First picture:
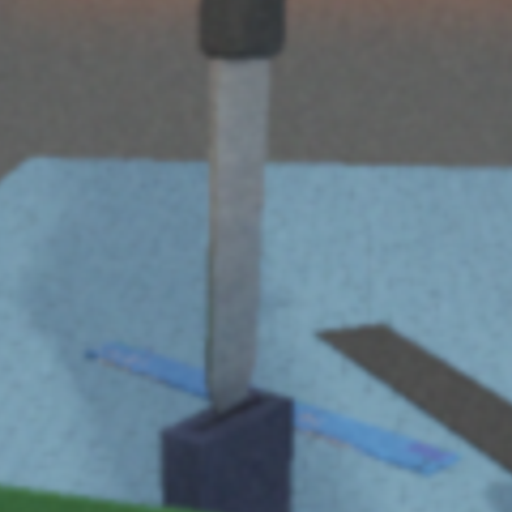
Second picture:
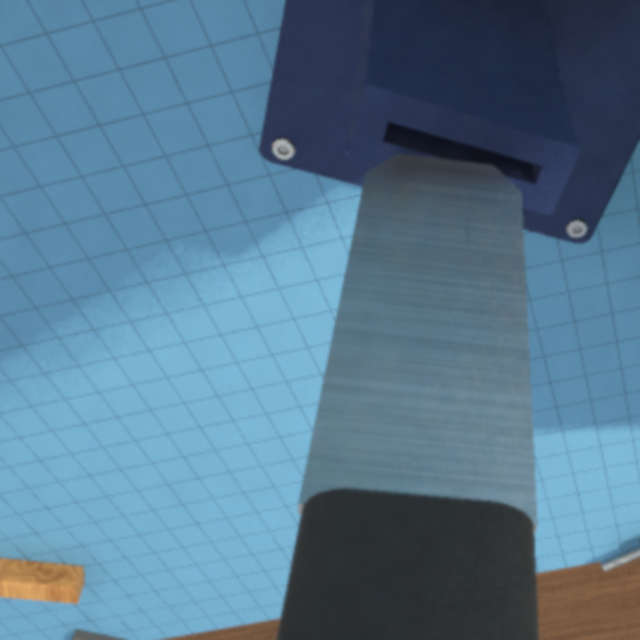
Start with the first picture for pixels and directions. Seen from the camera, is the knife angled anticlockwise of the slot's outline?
Yes
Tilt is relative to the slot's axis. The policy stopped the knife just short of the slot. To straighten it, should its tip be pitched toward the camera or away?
Its tip should be pitched away from the camera.
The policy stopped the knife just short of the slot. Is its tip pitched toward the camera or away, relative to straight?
Its tip is pitched toward the camera.
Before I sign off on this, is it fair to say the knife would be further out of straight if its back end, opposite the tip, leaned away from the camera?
Yes
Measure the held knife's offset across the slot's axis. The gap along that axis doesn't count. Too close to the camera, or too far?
Too far.
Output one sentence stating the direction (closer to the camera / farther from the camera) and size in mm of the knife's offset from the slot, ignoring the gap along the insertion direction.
The knife is 3.1 mm farther from the camera.
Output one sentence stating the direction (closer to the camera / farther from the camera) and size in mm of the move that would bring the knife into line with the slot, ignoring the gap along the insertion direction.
Move it 3.1 mm closer to the camera.
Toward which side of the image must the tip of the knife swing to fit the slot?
Right
